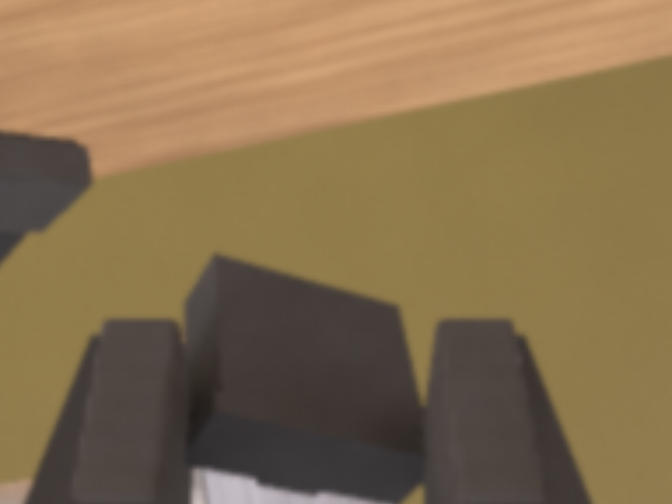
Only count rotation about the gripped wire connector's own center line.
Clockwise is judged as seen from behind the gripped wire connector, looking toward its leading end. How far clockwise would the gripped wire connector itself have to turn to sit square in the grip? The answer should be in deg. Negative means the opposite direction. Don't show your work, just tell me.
-27
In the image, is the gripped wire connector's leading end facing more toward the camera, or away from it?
Away
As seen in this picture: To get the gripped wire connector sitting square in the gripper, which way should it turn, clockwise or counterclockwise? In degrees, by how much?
Counterclockwise, 27°
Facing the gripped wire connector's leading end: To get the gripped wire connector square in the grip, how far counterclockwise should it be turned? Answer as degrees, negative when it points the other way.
-27
